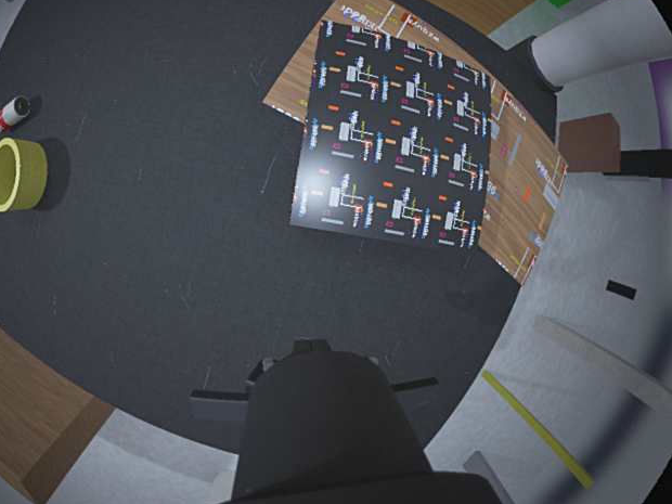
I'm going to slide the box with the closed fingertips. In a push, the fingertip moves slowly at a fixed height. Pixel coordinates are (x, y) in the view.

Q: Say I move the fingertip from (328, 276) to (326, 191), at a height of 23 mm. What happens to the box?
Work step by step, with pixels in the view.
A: In the view, it goes mostly up.
The center of mass is at (398, 139).
The push's line passes left of the center of mass.
Pushing up, left of the center of mass, turns it clockwise.
Answer: It slides, and turns clockwise by about 10° (seen from above).
